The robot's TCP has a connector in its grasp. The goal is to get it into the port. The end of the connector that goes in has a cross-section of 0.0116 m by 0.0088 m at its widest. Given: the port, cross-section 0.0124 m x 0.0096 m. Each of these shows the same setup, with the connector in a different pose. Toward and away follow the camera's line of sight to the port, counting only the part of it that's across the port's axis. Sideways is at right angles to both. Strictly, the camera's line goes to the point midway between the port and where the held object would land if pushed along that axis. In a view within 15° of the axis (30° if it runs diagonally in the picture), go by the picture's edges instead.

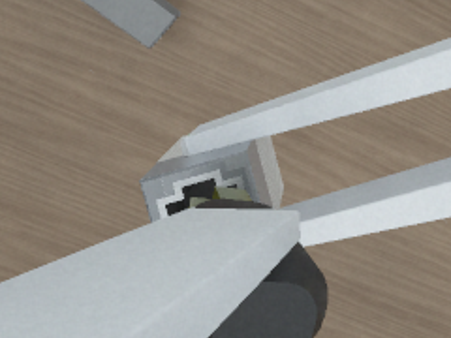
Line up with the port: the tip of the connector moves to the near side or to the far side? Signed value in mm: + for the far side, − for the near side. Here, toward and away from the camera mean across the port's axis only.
3

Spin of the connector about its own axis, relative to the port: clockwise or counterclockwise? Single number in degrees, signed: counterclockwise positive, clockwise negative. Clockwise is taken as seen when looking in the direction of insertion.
-26
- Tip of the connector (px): (222, 220)

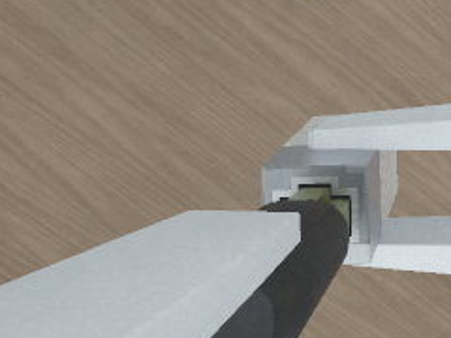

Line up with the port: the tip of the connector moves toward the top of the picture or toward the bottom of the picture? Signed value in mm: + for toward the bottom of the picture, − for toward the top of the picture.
0

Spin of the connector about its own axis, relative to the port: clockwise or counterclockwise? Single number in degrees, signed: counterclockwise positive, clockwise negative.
0
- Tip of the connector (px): (315, 219)

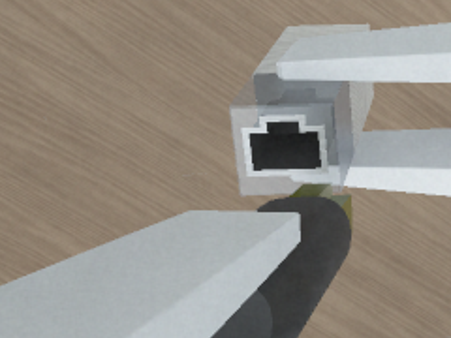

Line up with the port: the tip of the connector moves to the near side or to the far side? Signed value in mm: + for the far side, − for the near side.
-4

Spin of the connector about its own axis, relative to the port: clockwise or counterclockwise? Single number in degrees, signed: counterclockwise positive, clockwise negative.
1
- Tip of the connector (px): (318, 214)

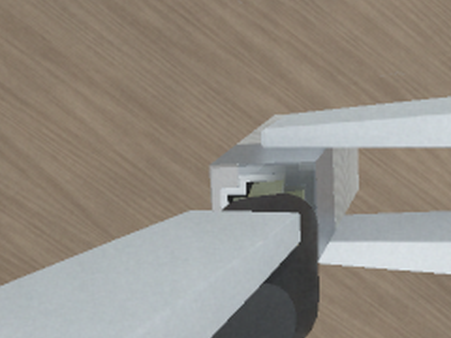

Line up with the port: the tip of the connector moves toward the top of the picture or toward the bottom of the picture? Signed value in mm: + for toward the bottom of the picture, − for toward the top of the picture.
1

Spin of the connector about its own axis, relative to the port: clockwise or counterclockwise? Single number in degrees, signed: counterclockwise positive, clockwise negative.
2
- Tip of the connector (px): (270, 212)

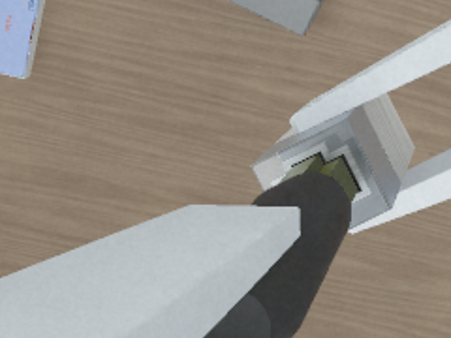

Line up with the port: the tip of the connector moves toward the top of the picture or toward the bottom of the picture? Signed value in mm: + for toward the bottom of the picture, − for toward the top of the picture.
0

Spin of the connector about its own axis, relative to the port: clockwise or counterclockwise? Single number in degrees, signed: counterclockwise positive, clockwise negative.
0
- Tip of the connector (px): (320, 187)

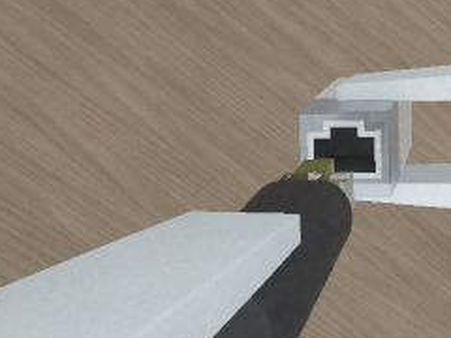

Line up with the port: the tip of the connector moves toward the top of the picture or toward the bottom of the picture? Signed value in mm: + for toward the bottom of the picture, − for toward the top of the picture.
0

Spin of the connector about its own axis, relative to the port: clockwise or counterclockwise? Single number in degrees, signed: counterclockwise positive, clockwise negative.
0
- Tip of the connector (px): (320, 189)
